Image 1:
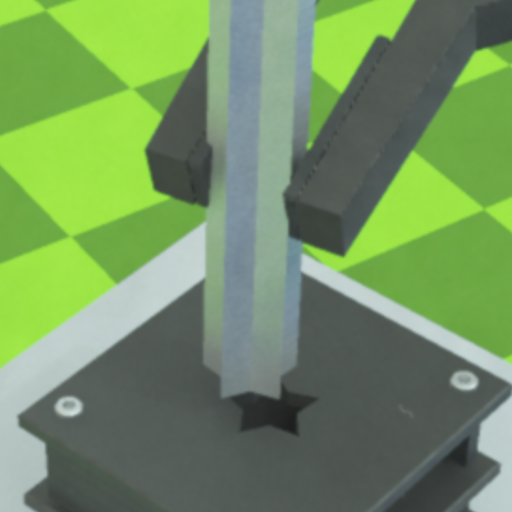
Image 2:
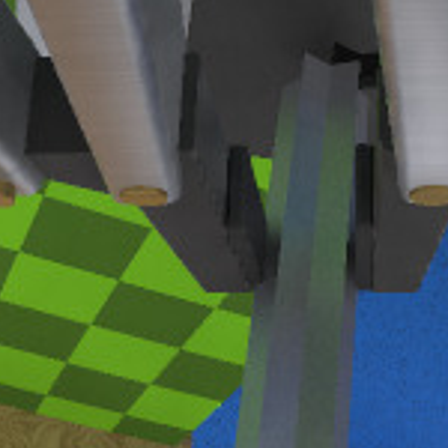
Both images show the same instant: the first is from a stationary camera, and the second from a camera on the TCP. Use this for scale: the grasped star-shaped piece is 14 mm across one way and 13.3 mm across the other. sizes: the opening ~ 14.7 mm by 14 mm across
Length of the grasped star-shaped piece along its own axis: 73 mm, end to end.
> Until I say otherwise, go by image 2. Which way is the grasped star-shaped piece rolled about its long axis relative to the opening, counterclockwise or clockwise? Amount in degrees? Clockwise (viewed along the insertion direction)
4° counterclockwise
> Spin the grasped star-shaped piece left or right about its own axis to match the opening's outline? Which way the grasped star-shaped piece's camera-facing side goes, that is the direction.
right
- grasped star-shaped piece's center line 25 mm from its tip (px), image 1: [254, 234]
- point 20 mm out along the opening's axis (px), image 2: [351, 168]
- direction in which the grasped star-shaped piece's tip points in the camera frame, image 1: [0.00, 0.77, 0.63]
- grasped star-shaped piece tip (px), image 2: [327, 83]
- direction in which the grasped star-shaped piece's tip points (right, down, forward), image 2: [0.05, -0.80, 0.59]
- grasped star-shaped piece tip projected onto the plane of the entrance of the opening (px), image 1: [249, 392]
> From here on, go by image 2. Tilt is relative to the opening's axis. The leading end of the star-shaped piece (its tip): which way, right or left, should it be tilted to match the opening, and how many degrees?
Left, 2°
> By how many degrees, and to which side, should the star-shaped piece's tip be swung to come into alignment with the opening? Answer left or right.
2 degrees, left
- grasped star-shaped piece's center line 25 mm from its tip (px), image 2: [315, 203]
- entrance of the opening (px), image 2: [354, 71]
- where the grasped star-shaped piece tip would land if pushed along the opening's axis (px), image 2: [328, 66]
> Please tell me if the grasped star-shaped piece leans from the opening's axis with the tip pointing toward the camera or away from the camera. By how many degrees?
4° away
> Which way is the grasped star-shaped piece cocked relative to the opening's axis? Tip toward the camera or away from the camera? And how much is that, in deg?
4° away
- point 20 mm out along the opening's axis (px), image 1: [275, 304]
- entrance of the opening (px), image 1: [270, 406]
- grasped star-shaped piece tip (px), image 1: [250, 374]
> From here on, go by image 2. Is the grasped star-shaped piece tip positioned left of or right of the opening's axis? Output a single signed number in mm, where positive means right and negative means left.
-4.2
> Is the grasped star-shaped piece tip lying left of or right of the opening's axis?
left
